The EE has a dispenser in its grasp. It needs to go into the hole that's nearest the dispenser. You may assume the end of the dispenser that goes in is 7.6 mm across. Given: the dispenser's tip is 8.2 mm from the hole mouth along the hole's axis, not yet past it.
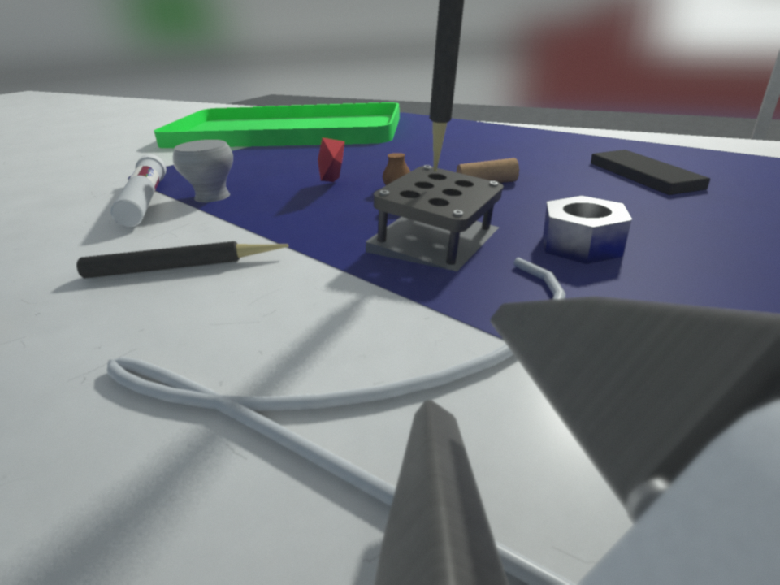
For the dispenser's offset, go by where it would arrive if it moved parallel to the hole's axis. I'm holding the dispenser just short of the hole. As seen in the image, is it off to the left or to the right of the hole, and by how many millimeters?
To the right, 5.0 mm
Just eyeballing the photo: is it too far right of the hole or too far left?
It's too far right.
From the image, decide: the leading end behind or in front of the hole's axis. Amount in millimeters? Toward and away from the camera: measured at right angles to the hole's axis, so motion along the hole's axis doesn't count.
0.1 mm in front
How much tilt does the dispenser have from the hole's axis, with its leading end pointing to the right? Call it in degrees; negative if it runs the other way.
+1
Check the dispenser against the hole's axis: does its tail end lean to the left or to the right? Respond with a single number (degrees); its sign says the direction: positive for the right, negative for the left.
-1
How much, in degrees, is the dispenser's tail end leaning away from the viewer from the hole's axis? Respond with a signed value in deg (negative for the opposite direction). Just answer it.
-2
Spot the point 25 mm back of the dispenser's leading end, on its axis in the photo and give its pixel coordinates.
(439, 123)
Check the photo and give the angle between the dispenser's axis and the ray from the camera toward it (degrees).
70
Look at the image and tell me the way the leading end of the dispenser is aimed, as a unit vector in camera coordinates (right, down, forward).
[-0.04, 0.82, 0.57]
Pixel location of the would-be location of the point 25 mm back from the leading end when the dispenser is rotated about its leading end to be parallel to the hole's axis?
(440, 123)
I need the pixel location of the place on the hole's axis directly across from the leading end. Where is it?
(425, 170)
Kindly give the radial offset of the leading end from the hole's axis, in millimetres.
5.0
